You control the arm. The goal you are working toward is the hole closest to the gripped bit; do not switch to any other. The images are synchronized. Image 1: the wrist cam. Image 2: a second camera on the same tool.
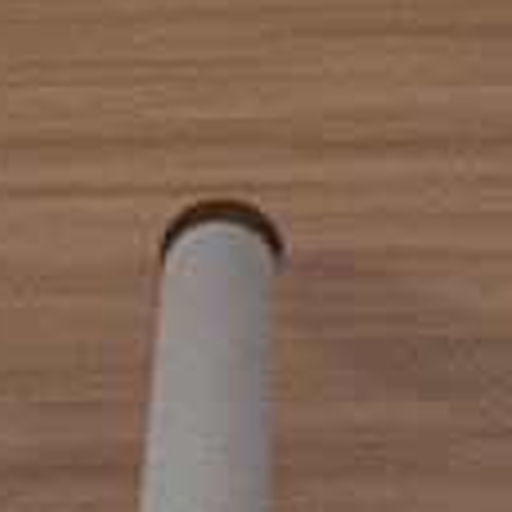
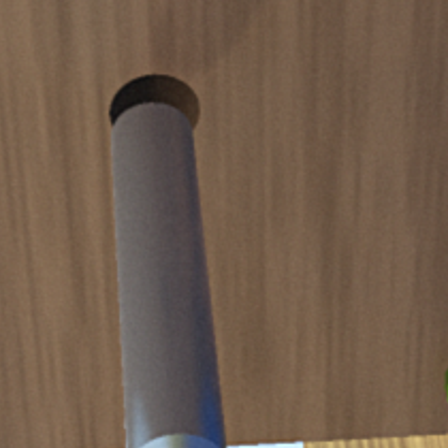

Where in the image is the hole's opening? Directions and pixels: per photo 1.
(221, 255)
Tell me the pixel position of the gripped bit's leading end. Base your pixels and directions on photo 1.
(220, 269)
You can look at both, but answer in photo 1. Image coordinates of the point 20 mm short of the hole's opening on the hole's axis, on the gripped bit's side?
(210, 446)
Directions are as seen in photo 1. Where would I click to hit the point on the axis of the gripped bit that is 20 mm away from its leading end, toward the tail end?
(207, 464)
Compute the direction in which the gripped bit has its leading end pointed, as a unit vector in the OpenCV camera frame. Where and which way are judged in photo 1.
[-0.01, -0.40, 0.92]
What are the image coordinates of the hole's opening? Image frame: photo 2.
(154, 112)
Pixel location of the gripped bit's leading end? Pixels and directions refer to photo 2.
(151, 132)
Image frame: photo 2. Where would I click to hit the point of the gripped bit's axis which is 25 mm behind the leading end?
(172, 393)
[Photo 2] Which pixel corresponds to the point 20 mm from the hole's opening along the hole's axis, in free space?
(170, 307)
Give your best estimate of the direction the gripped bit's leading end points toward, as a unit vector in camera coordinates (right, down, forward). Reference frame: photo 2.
[-0.03, -0.60, 0.80]
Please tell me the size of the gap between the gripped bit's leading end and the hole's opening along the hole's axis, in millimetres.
2.3 mm
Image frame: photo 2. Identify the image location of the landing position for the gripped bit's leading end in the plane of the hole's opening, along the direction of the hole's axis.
(150, 112)
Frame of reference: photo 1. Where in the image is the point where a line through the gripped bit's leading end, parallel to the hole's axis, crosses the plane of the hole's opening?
(221, 249)
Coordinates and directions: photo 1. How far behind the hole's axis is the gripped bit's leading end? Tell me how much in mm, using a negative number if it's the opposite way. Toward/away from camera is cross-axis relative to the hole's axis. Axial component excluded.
-0.3
